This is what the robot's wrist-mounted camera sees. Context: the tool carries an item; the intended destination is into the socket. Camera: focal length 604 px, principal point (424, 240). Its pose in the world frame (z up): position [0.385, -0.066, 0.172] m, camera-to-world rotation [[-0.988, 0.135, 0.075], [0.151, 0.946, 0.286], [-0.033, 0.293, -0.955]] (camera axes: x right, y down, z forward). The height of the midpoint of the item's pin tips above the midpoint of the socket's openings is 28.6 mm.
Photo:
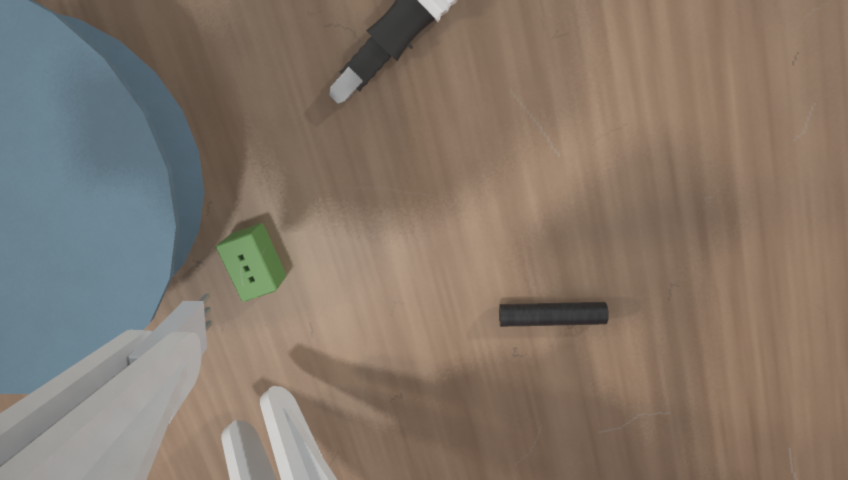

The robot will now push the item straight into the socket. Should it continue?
Not yet. Tilt the item's tail end 2.5° left, pivoting on its tip. Twist it 21.7° counterclockwise, as seen from its tail end. Then slide it straight in.
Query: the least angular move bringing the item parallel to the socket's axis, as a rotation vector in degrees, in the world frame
[0, 3, 0]
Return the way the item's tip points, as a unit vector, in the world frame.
[0.05, 0.01, -1.00]
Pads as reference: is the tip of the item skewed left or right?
Left
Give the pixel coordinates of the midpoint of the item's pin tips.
(208, 309)
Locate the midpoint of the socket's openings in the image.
(246, 268)
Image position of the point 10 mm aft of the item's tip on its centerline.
(193, 326)
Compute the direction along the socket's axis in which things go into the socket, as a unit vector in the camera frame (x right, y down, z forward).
[0.03, -0.29, 0.96]
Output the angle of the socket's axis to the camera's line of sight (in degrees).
26.8°
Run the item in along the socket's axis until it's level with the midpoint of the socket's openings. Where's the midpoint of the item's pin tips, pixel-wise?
(246, 268)
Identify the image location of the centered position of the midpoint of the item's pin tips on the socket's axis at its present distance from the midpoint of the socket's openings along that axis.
(208, 309)
